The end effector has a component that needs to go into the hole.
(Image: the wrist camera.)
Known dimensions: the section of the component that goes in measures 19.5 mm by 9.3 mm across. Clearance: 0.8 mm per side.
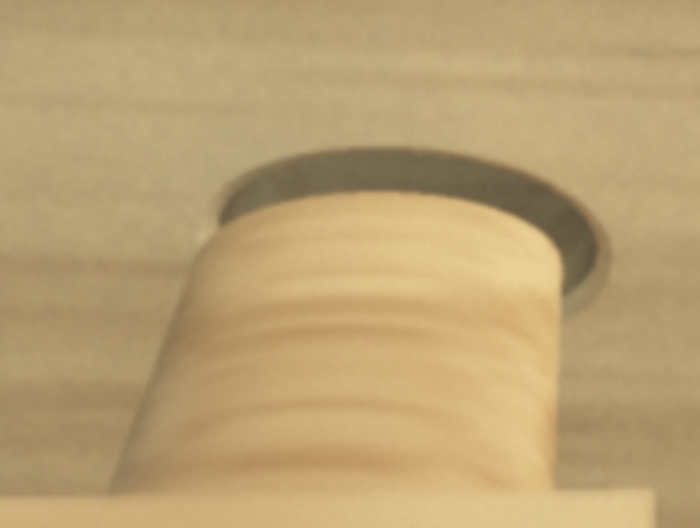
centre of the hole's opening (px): (403, 249)
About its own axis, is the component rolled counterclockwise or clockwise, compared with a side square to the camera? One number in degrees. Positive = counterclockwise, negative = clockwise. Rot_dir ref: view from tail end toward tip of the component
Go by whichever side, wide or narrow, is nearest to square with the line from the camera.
12
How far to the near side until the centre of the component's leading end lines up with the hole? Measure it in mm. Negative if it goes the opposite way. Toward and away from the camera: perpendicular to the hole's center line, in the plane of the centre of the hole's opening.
0
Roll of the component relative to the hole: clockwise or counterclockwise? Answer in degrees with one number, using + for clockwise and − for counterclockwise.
-1
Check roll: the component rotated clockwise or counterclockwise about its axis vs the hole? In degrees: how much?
counterclockwise, 1°
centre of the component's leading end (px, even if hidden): (378, 263)
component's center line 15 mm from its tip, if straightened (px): (311, 453)
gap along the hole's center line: 2 mm
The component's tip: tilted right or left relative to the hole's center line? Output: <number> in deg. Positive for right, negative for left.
-5
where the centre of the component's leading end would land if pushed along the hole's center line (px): (386, 240)
